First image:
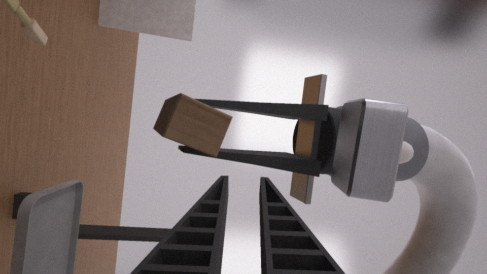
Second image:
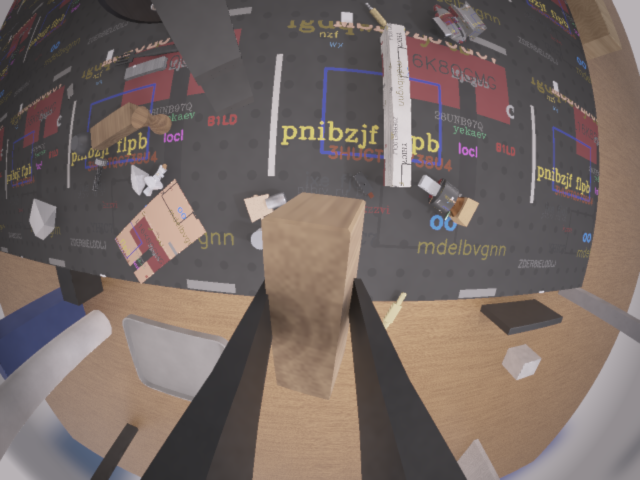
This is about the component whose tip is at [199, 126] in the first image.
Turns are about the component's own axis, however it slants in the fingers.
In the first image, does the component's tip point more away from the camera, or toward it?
Toward

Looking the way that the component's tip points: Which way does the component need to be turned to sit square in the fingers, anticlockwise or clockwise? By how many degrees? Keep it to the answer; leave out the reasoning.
Clockwise, 16°

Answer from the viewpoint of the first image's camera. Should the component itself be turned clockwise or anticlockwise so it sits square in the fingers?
Anticlockwise

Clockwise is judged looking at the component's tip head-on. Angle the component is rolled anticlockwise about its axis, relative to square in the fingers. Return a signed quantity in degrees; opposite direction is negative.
-16

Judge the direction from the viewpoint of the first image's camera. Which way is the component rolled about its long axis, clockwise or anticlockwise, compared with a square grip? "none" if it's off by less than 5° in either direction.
Clockwise
